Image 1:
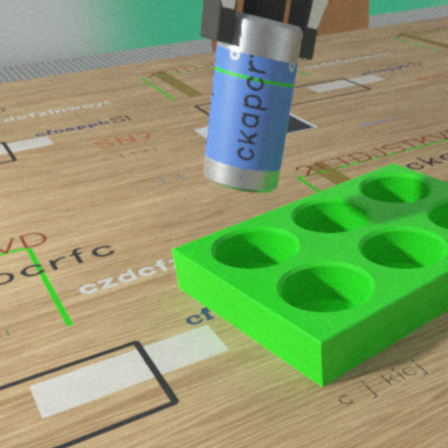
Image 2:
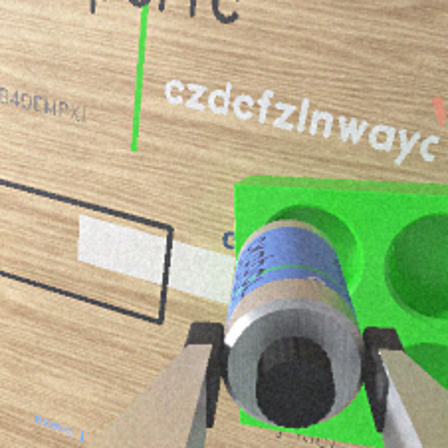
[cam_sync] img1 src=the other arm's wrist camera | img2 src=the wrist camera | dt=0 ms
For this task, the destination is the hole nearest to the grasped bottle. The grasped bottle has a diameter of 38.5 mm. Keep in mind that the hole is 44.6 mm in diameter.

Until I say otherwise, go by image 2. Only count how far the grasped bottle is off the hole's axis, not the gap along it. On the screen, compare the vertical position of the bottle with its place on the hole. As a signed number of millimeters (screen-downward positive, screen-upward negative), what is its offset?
-7.2 mm

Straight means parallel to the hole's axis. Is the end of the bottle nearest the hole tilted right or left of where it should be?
left

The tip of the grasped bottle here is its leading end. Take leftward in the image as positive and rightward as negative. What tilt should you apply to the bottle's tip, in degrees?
-17°
